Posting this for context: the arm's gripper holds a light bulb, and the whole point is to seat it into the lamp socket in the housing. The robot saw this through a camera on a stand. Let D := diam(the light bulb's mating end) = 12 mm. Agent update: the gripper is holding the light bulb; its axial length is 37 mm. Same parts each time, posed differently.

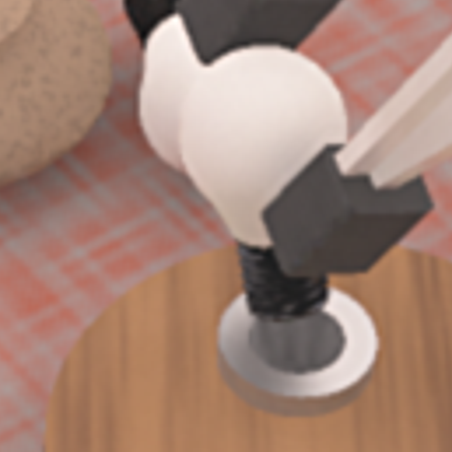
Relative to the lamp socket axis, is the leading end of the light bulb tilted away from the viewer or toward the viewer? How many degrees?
17° toward
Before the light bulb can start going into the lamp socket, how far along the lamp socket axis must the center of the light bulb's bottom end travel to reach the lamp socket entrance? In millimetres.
3 mm

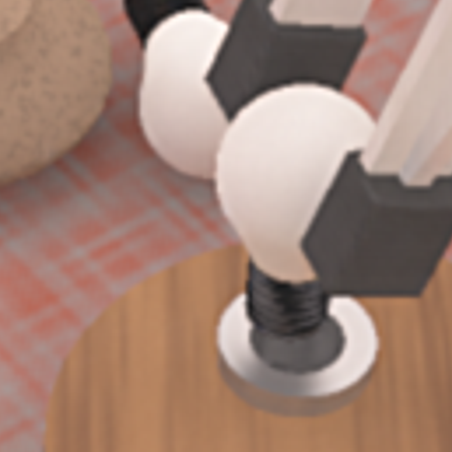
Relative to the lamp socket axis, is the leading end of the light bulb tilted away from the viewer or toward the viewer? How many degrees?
0°
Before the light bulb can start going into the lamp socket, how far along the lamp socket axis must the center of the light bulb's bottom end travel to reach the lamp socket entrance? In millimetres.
6 mm

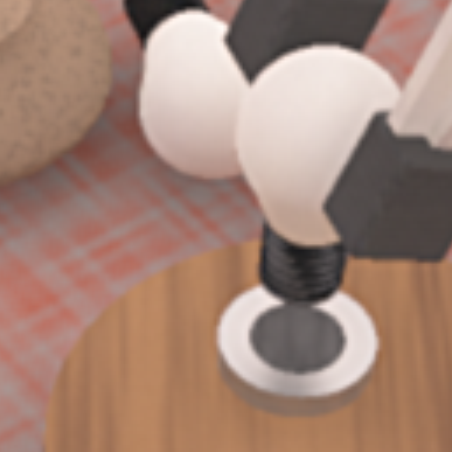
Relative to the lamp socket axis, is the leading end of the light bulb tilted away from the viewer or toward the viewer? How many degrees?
0°
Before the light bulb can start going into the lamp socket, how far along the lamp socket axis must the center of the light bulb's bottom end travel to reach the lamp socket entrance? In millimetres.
12 mm

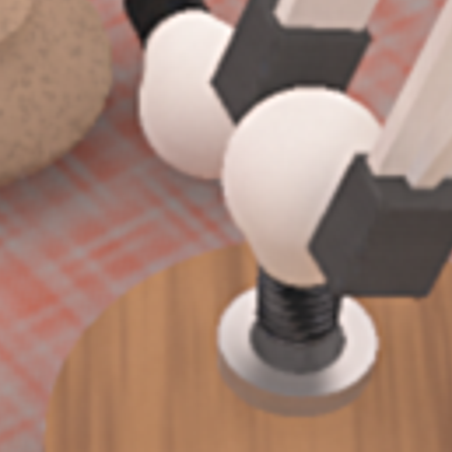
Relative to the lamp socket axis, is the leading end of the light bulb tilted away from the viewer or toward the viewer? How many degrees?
3° toward
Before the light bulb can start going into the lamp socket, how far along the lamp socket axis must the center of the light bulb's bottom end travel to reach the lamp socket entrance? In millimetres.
4 mm
